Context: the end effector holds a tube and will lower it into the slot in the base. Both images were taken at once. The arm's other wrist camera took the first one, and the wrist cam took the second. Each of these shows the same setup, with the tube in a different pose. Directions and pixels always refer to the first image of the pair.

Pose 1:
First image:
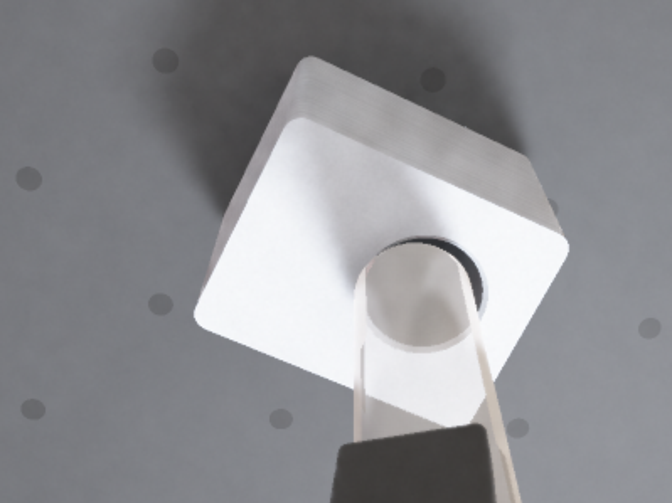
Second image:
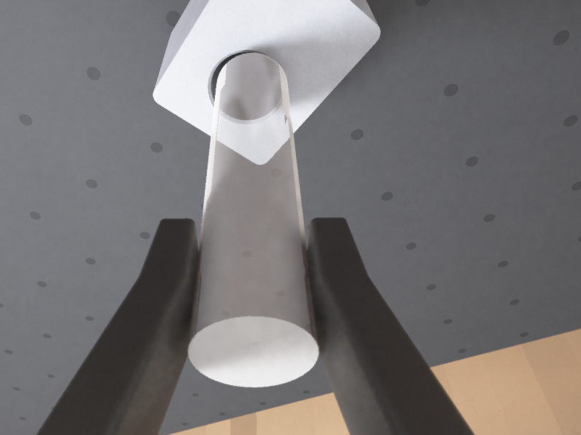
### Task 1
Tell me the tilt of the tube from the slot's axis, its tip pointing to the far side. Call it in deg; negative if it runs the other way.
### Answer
0

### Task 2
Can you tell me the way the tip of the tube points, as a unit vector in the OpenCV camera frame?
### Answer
[-0.08, -0.30, 0.95]

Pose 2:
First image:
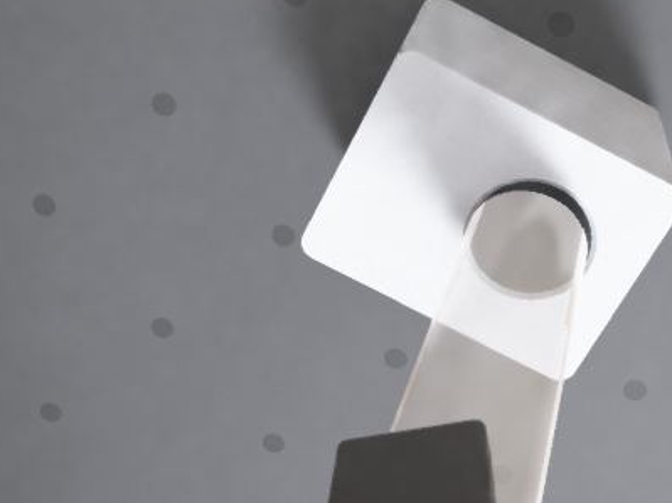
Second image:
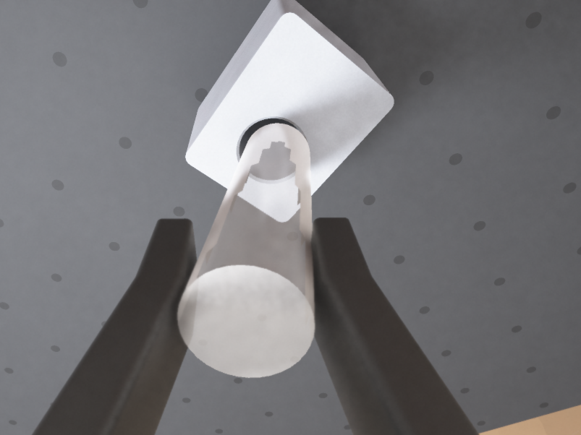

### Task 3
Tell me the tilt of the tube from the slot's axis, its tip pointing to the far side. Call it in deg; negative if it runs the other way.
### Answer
-7

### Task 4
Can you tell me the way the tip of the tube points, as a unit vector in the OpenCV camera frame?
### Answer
[0.21, -0.43, 0.88]

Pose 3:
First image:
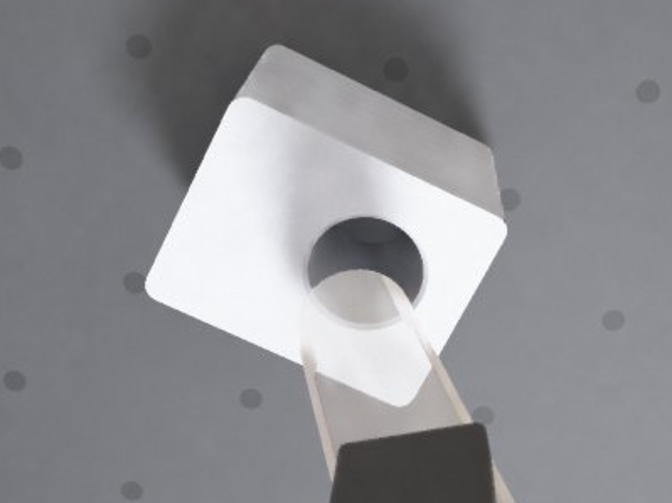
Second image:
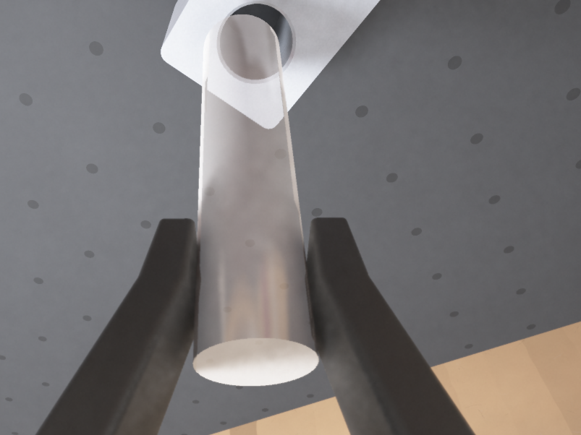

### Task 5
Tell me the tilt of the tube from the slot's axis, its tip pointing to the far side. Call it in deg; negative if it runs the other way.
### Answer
5

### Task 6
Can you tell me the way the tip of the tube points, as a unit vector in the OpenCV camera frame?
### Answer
[-0.23, -0.23, 0.94]

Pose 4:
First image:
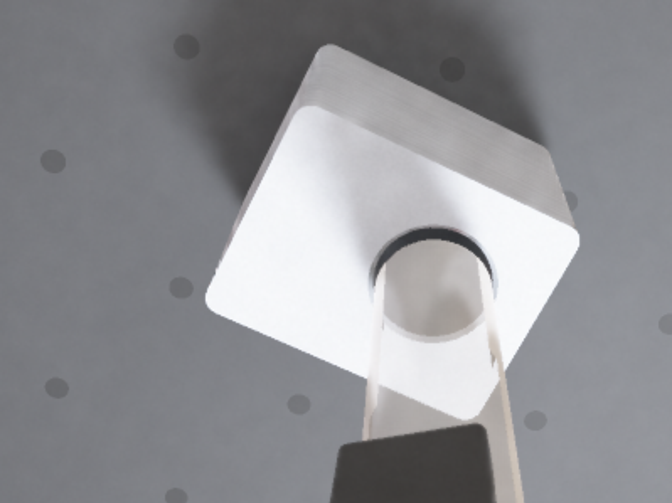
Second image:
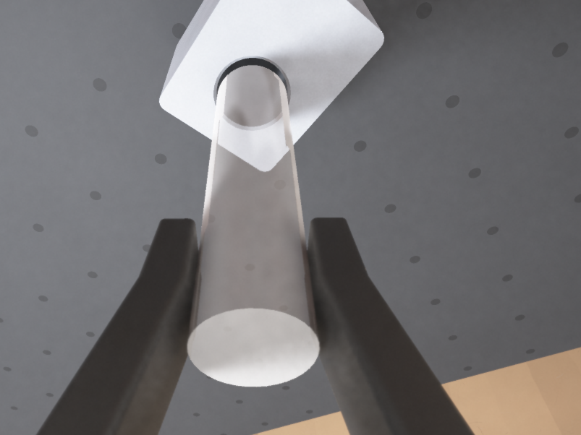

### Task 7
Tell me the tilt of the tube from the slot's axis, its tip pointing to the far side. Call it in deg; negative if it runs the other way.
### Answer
0

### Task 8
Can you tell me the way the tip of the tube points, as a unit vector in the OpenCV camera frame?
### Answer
[-0.03, -0.31, 0.95]

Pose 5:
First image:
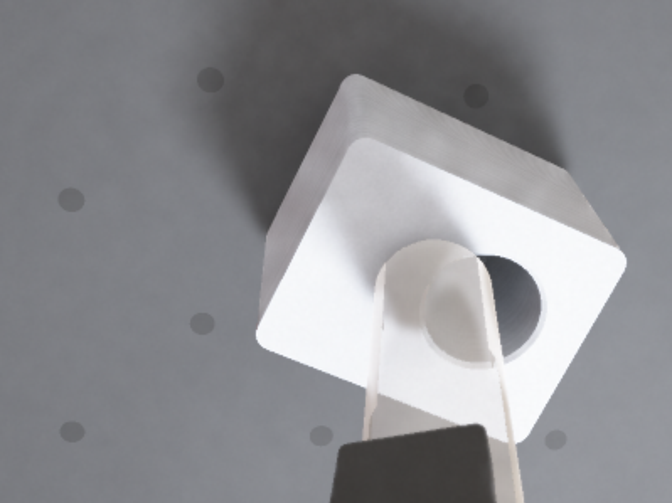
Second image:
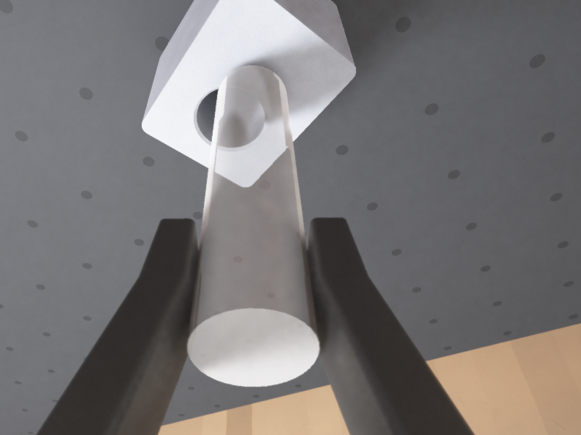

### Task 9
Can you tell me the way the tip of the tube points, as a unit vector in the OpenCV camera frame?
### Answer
[-0.03, -0.31, 0.95]
